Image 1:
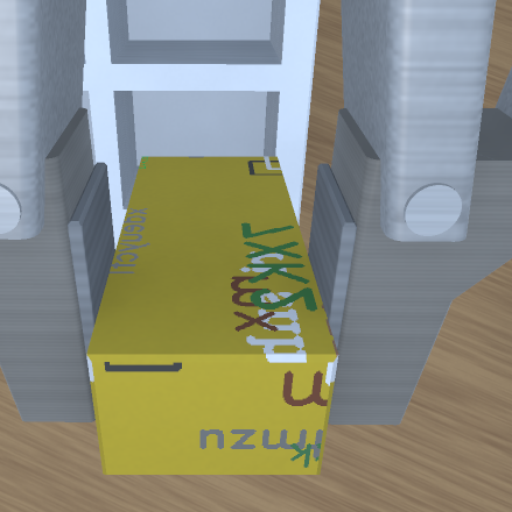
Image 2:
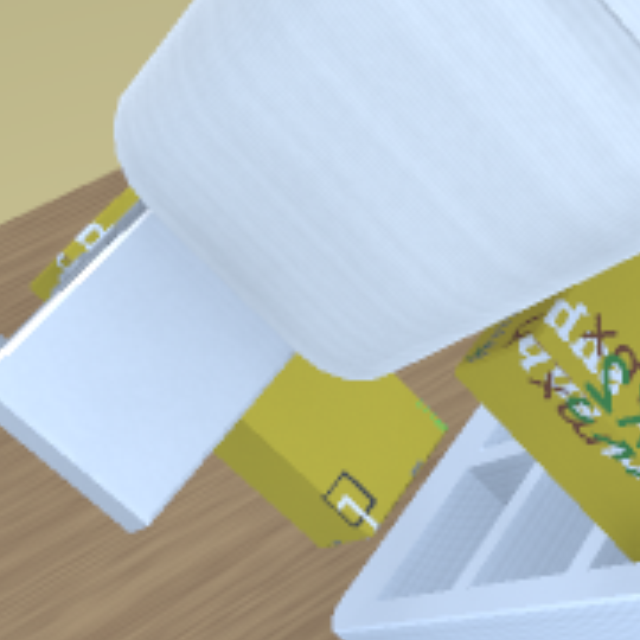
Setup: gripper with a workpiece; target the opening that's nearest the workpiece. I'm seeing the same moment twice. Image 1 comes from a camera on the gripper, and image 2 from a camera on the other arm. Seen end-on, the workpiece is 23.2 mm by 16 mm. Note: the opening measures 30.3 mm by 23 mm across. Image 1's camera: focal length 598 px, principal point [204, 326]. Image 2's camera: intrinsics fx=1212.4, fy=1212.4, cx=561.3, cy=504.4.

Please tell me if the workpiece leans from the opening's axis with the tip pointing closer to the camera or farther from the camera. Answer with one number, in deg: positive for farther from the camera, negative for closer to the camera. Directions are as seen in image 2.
+0.3
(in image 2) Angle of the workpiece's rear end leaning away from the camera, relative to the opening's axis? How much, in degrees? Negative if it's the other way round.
-0.3
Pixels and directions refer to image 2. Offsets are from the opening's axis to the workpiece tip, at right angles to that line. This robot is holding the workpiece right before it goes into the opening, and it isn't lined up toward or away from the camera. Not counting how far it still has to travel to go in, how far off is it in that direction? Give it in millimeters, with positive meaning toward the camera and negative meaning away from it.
-3 mm
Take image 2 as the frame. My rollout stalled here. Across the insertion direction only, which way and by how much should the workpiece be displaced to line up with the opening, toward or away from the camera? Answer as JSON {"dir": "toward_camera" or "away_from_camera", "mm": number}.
{"dir": "toward_camera", "mm": 3}
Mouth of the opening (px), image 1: [196, 153]
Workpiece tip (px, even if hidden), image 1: [209, 199]
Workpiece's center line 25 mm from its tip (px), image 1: [210, 264]
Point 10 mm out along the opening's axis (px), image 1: [195, 171]
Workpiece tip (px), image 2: [386, 489]
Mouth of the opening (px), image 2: [459, 524]
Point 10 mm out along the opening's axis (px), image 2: [417, 482]
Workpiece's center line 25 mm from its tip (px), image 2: [271, 381]
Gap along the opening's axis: 12 mm
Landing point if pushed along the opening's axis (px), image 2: [437, 538]
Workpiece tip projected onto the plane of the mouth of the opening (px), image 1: [209, 176]
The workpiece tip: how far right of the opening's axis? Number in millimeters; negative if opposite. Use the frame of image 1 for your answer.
+3
